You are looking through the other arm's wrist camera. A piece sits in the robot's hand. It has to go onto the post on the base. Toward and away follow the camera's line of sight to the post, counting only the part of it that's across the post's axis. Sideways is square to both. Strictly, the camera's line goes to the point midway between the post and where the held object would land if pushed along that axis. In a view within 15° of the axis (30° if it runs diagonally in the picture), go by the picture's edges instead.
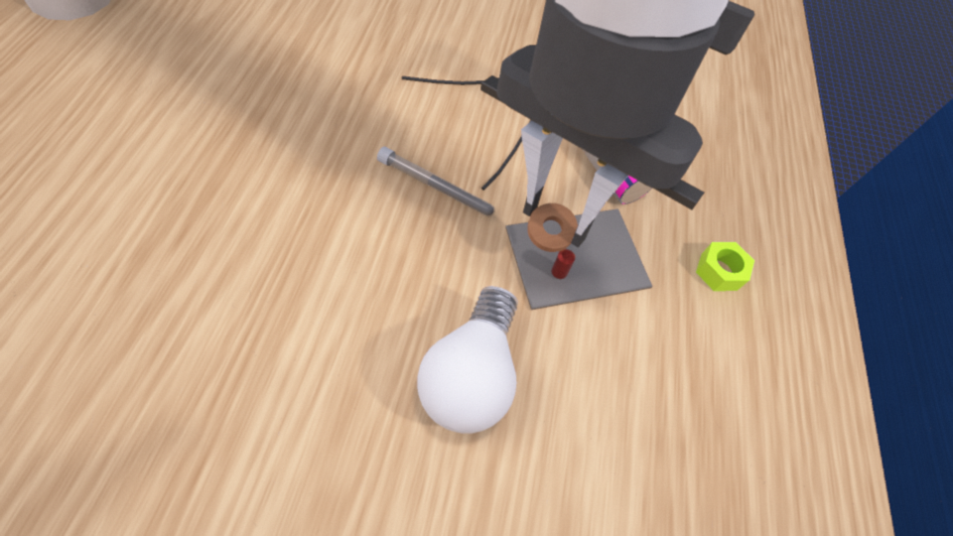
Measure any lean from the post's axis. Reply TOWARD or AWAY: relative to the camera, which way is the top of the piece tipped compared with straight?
TOWARD

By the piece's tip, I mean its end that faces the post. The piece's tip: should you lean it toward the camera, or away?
toward

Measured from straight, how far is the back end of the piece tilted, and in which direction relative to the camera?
12°, toward the camera

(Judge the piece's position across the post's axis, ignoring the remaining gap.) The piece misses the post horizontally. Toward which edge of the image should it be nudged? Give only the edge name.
right

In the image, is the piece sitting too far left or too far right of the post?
Left

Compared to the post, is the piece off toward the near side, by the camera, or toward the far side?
Toward the far side, 5.1 mm.
